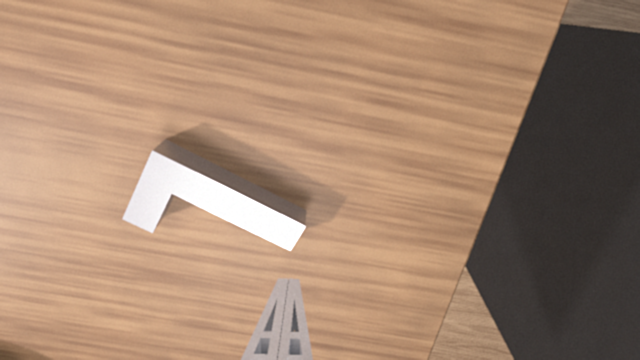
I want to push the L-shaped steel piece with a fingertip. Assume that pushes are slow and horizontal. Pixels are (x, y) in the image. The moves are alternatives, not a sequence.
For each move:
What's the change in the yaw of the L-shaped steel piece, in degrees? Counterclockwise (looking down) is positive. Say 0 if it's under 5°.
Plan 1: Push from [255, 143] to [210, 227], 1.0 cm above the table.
-40
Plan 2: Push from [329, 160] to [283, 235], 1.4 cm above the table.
-18
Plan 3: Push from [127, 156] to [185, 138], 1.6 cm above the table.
-20
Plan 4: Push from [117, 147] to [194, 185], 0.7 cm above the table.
0
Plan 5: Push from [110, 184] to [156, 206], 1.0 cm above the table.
12
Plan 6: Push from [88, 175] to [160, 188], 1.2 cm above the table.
0
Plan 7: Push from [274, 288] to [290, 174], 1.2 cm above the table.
38
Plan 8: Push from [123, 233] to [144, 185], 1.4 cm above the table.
-20
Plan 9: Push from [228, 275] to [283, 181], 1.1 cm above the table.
35
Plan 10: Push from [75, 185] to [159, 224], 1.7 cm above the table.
18
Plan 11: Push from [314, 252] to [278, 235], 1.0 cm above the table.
0
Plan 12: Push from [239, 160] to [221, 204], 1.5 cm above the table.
-18
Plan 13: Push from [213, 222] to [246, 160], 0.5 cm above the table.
33
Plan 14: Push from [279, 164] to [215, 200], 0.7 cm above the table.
-17
